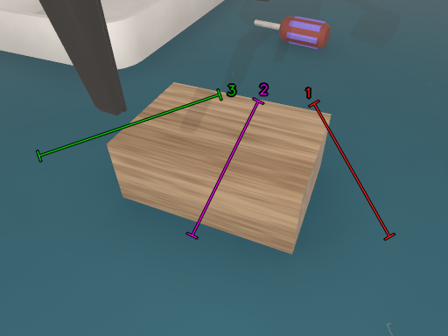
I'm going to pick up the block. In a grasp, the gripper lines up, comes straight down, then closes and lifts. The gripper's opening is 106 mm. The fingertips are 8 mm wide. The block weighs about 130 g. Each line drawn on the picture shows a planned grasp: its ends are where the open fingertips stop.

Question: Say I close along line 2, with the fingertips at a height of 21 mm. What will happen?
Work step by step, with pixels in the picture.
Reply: Open fingertips: [192, 235] and [258, 101]
Way in: clear.
The fingers overlap it by 15 mm from their tips.
Width at the pads: 63 mm
Once gripped, the pads press on it about 5° from head-on.
Weight: about 130 g
Center of mass: [224, 156], 4 mm horizontally from the middle of where it's gripped
The pads can hold that.
Answer: It's held firmly, and lifts cleanly.
